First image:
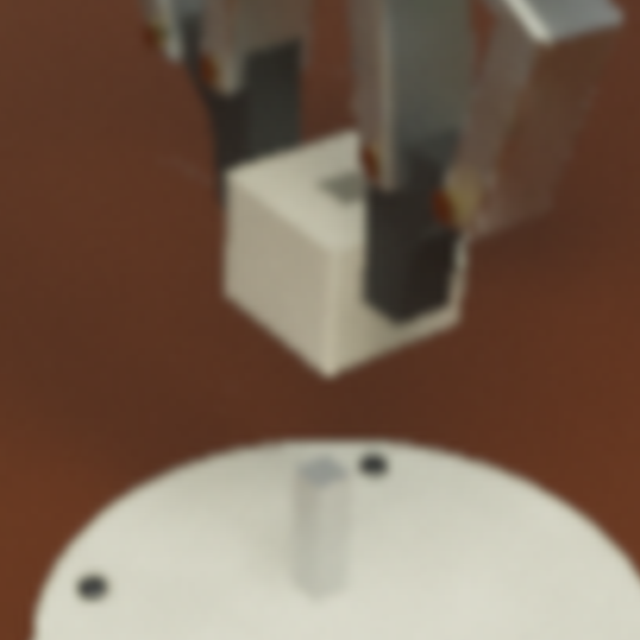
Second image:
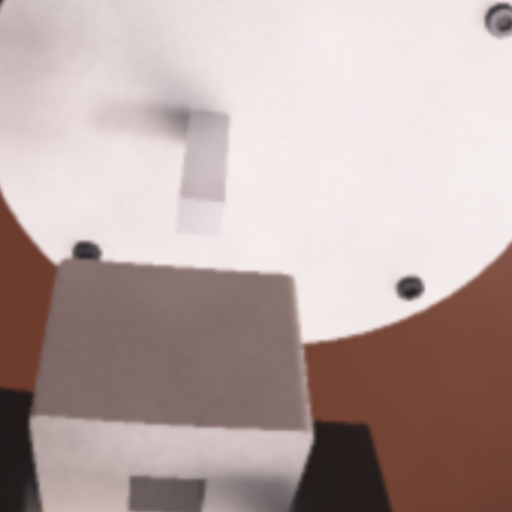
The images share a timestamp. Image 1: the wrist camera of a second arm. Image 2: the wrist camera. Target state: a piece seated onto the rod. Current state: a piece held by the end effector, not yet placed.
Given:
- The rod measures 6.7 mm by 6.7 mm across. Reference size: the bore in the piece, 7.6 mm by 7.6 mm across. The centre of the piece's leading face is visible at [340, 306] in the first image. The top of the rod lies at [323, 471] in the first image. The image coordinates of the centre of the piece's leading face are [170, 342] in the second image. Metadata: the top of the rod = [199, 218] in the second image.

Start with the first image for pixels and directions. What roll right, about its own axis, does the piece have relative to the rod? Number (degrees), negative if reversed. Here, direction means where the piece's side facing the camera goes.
0
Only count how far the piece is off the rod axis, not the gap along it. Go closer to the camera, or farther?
Closer.
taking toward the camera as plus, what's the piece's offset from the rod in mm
-4.2 mm
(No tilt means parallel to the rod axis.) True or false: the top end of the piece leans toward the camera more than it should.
True
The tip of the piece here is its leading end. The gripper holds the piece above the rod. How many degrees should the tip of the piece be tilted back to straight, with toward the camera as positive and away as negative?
+2°
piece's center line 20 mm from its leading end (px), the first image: [348, 191]
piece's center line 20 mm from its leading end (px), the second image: [166, 491]
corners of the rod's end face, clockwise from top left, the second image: [178, 197], [225, 202], [219, 237], [175, 232]
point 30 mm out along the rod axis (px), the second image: [185, 380]
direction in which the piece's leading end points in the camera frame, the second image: [-0.06, -0.62, 0.79]
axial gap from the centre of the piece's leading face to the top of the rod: 27.7 mm
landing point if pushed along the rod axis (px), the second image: [187, 194]
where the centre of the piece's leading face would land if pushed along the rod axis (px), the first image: [335, 456]
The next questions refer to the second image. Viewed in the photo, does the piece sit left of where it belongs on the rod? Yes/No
Yes
